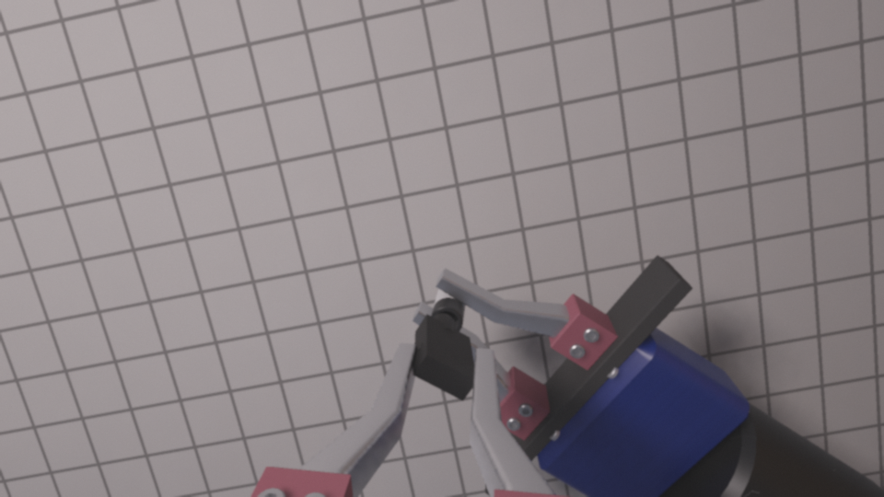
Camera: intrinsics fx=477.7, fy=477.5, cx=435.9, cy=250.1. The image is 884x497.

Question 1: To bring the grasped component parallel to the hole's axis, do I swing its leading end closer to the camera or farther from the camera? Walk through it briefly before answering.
If it were straight, the grasped component would be seen about 29° from end-on
It's seen about 27° from end-on
Its back end leans 29 - 27 = 2° closer to the camera, so its leading end points farther from the camera
=> closer
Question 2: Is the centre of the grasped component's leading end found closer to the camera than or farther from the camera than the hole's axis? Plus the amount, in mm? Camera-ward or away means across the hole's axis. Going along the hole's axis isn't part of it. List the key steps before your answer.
Leading end at (442, 323), hole at (446, 322)
Gap along the axis ≈ 12.0 mm
Pushed straight in, it lands at (445, 307)
Its miss has a component of 14.1 px closer to the camera
Scale that way ≈ 2.51 px/mm
Offset = 14.1 / 2.51 = 5.6 mm
=> closer, 5.6 mm
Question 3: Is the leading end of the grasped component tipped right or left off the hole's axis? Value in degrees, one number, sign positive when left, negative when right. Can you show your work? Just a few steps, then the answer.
Leading end at (442, 323)
30 mm back along its center line: (445, 375)
If it were straight, that would be at (430, 376)
The difference has a component of 14.3 px right
At about 3.71 px/mm, that's 14.3 / 3.71 = 3.9 mm
Its back end leans asin(3.9 / 30) = 7° that way, so its leading end points left
=> 7
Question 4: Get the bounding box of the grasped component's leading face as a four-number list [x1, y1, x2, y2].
[430, 313, 453, 334]
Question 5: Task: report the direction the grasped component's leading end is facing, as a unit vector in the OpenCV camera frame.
[-0.02, -0.32, 0.95]
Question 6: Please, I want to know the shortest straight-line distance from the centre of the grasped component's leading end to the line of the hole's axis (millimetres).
5.8 mm
